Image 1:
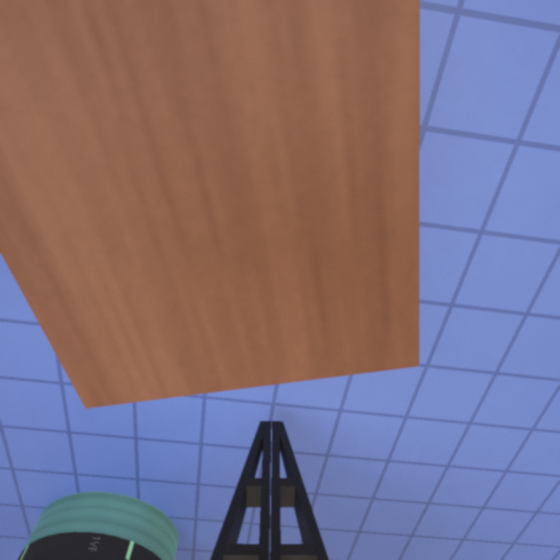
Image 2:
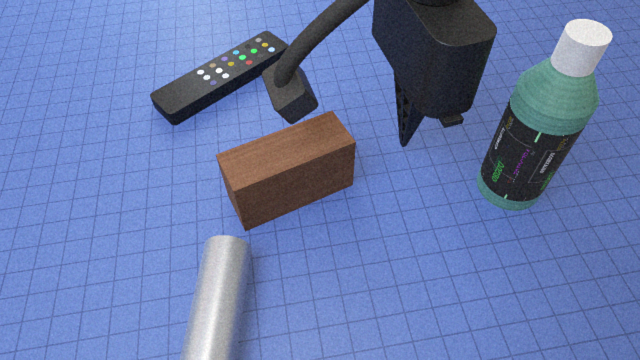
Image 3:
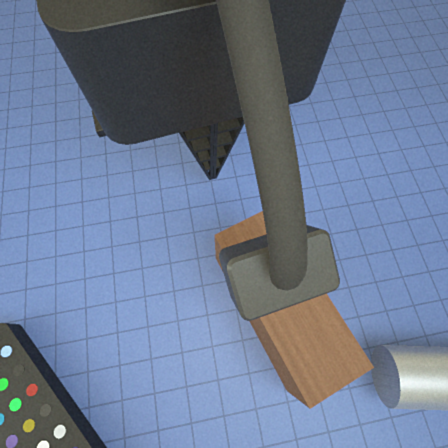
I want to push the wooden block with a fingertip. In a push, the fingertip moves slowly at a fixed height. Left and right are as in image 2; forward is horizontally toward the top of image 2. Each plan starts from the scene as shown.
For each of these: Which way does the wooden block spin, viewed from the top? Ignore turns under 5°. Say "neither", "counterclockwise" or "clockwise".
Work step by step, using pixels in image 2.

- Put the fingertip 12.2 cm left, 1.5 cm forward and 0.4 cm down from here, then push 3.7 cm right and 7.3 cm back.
Center of mass: (288, 170)
Path: (276, 137) to (314, 197)
Looking along the push, its line passes 1.3 cm left of the center of mass.
Pushing on the left turns it clockwise.
Answer: clockwise

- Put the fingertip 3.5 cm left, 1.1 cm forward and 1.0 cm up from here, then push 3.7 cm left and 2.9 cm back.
Center of mass: (288, 170)
Path: (366, 128) to (328, 152)
The line of the push goes through the center of mass.
That leaves almost no lever to turn it.
Answer: neither

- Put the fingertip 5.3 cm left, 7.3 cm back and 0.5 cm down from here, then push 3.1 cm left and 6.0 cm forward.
Center of mass: (288, 170)
Path: (350, 212) to (315, 159)
Looking along the push, its line passes 3.5 cm right of the center of mass.
Pushing on the right turns it counterclockwise.
Answer: counterclockwise

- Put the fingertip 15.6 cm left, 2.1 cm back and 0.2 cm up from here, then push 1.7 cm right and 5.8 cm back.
Center of mass: (288, 170)
Path: (237, 161) to (250, 214)
Looking along the push, its line passes 4.1 cm right of the center of mass.
Pushing on the right turns it counterclockwise.
Answer: counterclockwise
